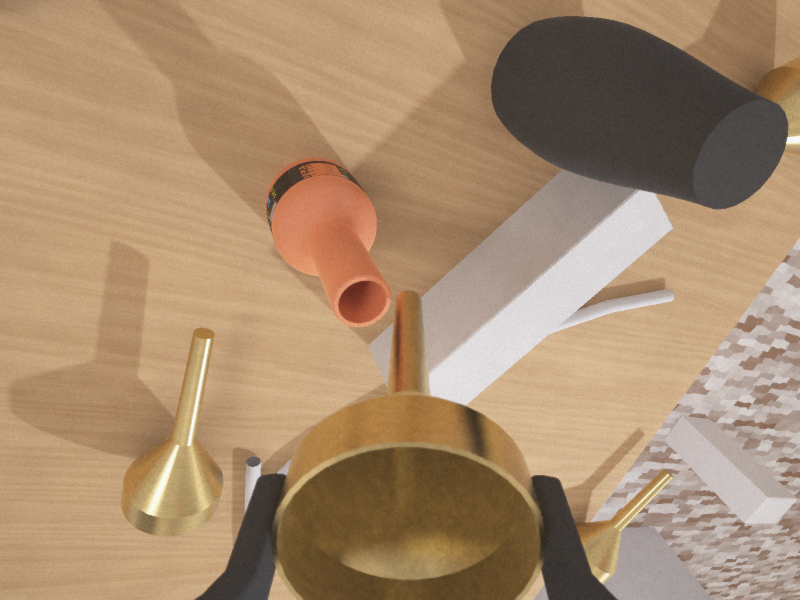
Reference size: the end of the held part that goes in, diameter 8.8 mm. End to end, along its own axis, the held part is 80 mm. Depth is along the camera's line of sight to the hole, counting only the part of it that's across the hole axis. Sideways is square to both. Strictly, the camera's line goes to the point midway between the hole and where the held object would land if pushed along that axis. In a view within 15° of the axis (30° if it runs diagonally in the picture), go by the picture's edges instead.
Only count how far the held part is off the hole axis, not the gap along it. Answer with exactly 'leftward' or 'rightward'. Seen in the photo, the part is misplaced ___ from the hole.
rightward
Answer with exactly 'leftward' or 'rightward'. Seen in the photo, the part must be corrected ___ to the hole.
leftward
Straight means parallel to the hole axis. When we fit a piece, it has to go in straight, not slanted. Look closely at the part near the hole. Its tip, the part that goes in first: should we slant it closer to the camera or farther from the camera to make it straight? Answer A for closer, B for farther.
A
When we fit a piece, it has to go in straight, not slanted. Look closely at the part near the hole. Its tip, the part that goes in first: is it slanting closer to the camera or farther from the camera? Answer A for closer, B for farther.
B
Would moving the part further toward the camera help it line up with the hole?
Yes
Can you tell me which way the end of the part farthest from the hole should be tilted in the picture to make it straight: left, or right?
Right
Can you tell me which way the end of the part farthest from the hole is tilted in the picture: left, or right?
Left
